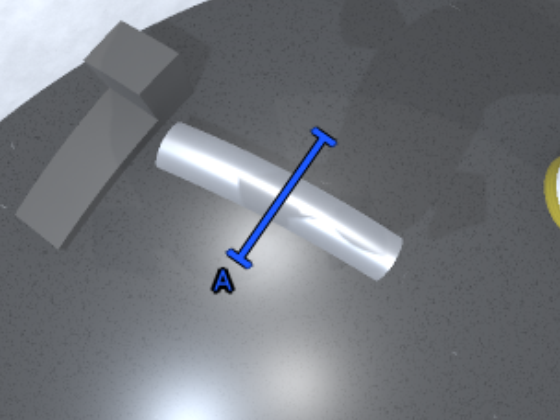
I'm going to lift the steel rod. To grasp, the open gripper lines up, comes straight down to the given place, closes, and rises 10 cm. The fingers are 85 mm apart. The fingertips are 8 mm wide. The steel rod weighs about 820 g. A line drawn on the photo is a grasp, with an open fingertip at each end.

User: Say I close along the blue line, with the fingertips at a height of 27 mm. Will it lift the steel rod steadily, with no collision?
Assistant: No.
